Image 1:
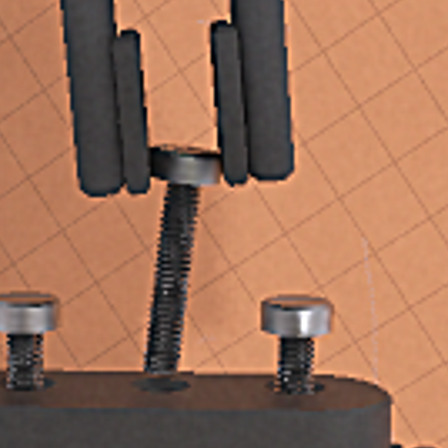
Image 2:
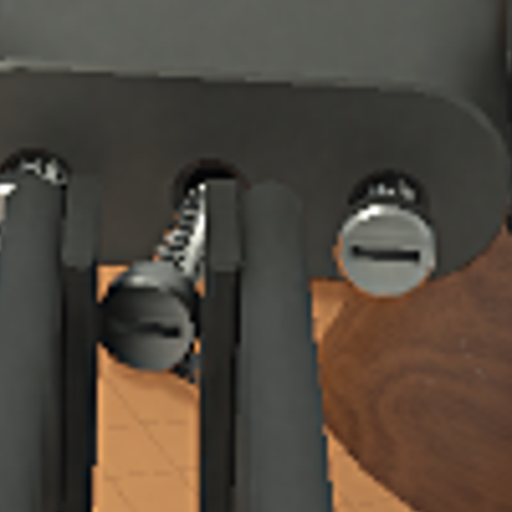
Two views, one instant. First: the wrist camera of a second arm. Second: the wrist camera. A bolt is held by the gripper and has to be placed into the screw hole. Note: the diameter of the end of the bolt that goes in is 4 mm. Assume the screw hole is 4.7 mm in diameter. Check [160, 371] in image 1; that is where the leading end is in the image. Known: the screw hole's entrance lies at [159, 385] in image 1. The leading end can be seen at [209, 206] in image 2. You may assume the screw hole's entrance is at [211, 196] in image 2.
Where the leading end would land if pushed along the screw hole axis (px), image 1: [160, 384]
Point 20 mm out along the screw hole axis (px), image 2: [186, 301]
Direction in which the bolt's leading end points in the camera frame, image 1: [-0.12, 0.97, 0.23]
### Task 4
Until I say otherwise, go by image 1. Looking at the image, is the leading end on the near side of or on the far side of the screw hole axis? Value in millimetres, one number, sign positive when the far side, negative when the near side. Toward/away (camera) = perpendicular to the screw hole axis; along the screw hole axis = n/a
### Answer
0
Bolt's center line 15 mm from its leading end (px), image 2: [170, 281]
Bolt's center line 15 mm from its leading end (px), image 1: [177, 230]
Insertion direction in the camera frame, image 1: [-0.01, 0.97, 0.23]
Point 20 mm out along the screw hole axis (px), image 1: [162, 195]
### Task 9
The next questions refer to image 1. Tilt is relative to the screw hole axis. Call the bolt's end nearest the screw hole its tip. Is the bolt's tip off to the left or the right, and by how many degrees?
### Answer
The left, 6.1°
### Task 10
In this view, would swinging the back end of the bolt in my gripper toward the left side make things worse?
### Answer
No
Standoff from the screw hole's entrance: 1 mm
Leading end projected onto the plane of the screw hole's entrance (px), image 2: [211, 199]
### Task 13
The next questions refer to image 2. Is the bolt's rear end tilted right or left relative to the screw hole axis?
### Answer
Left
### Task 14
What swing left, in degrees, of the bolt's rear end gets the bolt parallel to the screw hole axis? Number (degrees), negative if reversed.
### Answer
-6.1
